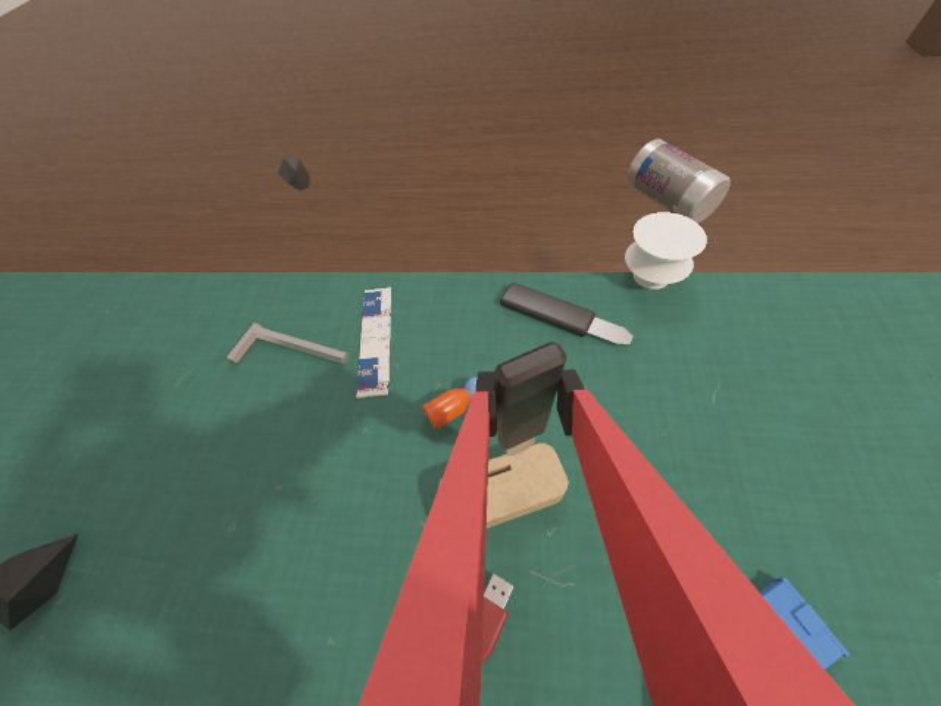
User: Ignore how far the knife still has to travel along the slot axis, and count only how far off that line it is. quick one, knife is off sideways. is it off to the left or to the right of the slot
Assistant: to the right

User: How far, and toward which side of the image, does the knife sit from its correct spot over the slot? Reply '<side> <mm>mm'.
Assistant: right 12.0mm

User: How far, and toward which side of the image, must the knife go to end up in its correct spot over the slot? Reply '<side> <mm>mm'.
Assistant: left 12.0mm

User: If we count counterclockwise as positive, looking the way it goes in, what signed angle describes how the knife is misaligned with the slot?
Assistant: 6°

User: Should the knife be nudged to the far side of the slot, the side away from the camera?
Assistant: No

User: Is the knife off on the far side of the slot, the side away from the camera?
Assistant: Yes

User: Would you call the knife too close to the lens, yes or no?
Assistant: No

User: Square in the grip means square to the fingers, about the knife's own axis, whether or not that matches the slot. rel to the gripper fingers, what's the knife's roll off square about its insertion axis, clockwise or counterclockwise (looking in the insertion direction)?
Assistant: counterclockwise

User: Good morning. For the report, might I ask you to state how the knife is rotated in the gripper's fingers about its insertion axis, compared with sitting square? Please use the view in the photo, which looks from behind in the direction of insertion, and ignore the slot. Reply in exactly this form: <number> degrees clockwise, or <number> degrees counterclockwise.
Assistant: 25 degrees counterclockwise

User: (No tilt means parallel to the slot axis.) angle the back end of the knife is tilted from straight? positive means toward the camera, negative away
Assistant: +3°

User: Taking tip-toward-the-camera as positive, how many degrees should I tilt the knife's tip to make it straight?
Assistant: 3 degrees

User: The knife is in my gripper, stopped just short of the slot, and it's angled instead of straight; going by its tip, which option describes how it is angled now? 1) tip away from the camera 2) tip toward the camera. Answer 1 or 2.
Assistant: 1
